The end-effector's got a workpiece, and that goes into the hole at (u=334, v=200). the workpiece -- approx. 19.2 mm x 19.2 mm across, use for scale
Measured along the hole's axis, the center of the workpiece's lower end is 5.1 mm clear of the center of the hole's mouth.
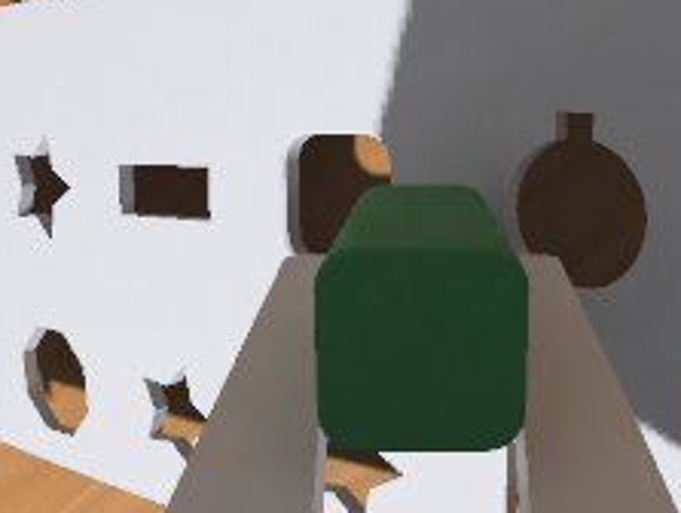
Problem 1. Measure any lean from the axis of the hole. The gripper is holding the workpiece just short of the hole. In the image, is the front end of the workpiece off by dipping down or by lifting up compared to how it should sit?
up

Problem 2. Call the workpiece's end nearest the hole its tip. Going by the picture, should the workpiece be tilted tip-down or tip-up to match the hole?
tip-down

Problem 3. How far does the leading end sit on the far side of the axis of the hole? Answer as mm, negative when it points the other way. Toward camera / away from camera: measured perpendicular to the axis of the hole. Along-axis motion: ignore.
-18.6

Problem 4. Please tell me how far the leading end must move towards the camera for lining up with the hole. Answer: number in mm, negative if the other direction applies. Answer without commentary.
-18.6

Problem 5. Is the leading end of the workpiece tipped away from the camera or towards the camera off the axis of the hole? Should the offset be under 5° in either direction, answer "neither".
away

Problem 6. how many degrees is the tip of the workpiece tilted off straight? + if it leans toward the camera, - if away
-32°

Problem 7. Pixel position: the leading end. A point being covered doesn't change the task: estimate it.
(421, 248)

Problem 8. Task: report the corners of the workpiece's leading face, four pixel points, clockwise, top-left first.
(359, 188), (483, 188), (481, 308), (361, 308)

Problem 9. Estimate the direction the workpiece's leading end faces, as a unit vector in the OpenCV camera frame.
[0.00, -0.20, 0.98]

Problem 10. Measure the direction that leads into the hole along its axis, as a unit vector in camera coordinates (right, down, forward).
[0.54, -0.16, 0.83]

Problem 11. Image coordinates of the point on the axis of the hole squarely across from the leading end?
(315, 203)

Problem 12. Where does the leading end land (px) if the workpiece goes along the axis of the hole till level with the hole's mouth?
(439, 244)
